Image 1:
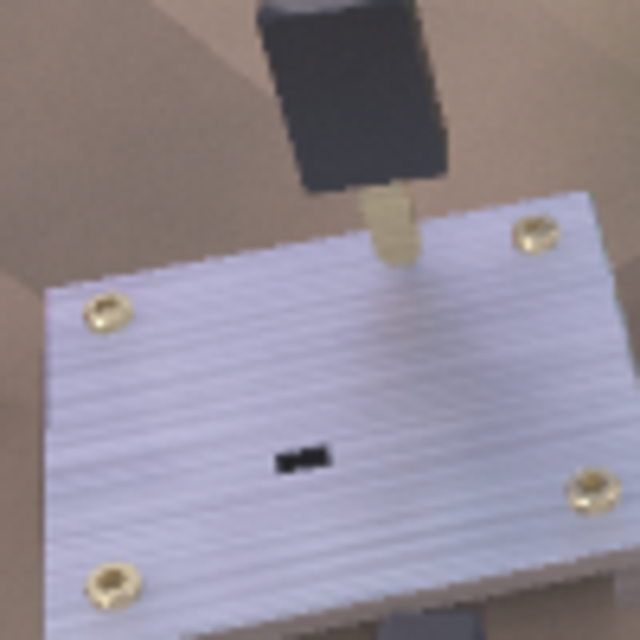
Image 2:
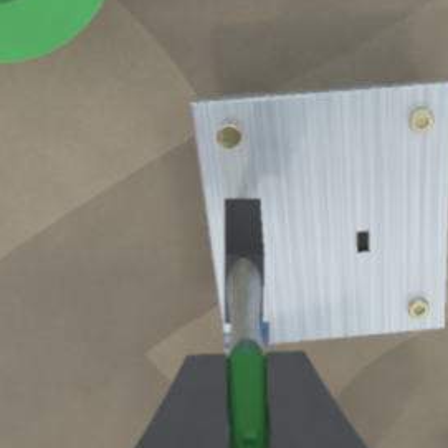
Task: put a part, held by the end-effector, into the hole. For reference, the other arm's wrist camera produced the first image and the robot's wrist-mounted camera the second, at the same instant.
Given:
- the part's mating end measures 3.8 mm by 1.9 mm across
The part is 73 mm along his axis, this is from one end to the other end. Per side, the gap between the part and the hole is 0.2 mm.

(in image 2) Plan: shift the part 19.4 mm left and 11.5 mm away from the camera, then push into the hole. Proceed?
No. That move goes the wrong way. Swing the part's tail end 2° towards the camera, pivoting on its tip. Turn it 6° counterclockwise, as seen from its tail end. Move the part 19.4 mm right and 11.5 mm away from the camera. Then push it straight in.
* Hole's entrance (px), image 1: (303, 459)
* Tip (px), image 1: (402, 261)
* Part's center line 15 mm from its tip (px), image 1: (366, 121)
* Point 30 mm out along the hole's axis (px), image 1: (225, 156)
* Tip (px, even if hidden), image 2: (241, 201)
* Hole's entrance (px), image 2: (363, 241)
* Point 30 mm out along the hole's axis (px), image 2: (390, 335)
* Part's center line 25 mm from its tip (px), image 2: (243, 280)
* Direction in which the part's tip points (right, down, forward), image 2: [-0.10, -0.57, 0.82]
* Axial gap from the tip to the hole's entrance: 0.8 mm
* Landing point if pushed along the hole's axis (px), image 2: (241, 199)
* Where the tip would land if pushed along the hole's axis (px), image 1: (404, 268)

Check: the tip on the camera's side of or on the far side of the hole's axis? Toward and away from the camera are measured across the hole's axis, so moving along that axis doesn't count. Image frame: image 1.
Far side

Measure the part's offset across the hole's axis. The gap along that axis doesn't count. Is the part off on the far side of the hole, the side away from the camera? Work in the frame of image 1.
Yes
